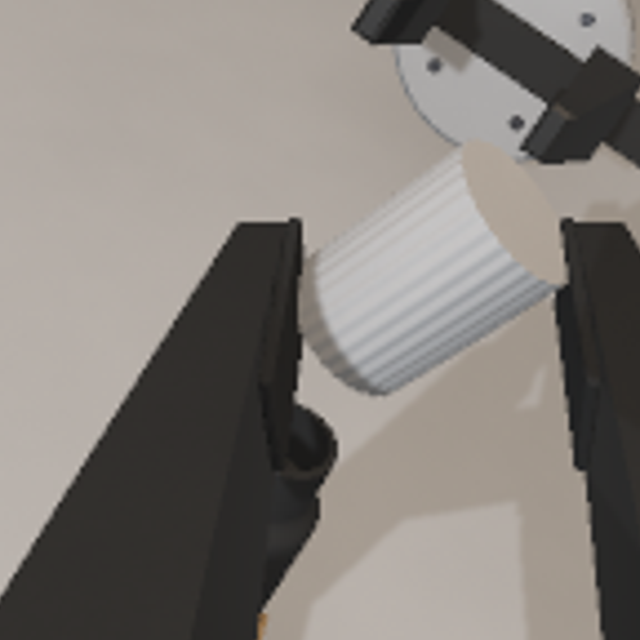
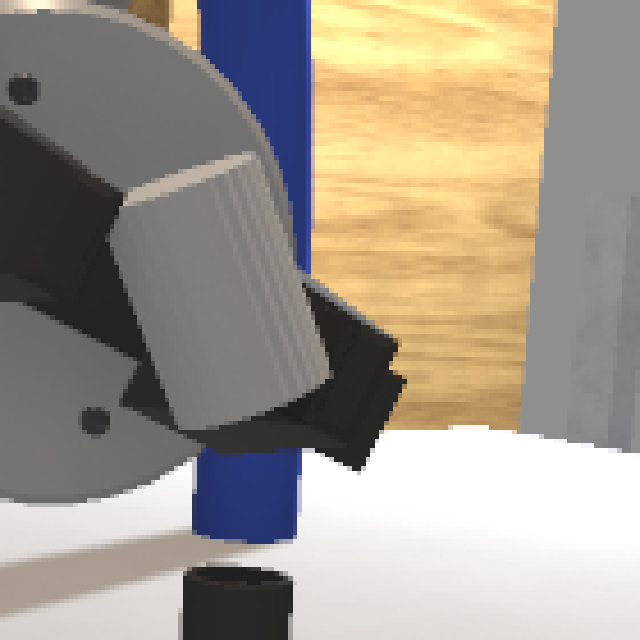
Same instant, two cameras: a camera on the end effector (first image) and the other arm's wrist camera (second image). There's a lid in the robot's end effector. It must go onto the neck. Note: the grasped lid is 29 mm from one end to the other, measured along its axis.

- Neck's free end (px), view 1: (292, 437)
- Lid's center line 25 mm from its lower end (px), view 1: (496, 226)
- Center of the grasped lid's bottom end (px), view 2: (254, 397)
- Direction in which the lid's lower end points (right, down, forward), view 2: [0.31, 0.90, 0.31]
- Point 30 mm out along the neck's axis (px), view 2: (254, 342)

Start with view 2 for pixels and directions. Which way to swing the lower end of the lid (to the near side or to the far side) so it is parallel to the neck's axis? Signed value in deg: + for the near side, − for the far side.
+6.9

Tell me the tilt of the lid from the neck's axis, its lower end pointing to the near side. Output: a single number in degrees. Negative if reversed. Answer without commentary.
-6.9
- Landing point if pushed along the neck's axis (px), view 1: (292, 430)
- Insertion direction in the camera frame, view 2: [-0.08, 0.98, 0.19]
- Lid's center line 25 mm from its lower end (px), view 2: (186, 209)
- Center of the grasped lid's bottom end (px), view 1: (349, 325)
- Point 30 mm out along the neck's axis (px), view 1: (368, 297)
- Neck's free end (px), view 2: (239, 575)
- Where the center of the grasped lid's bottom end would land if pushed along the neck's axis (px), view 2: (242, 577)
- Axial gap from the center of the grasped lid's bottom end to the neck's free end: 23 mm

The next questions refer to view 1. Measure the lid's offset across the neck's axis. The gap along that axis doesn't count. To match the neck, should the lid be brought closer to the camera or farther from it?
Closer

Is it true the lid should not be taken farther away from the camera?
Yes
